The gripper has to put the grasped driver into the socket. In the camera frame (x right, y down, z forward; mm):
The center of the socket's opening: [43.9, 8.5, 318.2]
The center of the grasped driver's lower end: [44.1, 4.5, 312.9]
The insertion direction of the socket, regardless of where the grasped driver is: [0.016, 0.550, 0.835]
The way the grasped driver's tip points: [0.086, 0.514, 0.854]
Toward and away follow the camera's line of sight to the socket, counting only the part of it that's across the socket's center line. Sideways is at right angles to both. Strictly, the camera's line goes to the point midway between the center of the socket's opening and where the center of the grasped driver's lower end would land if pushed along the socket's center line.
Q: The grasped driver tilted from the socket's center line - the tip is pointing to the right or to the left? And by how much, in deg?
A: right, 3°
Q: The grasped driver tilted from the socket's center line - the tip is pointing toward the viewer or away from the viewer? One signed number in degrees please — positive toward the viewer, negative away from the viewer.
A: -3
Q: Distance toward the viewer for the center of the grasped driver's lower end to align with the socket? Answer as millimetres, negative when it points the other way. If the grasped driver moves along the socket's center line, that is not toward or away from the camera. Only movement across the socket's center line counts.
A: 0
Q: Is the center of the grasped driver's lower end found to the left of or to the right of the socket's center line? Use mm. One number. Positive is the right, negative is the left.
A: 0
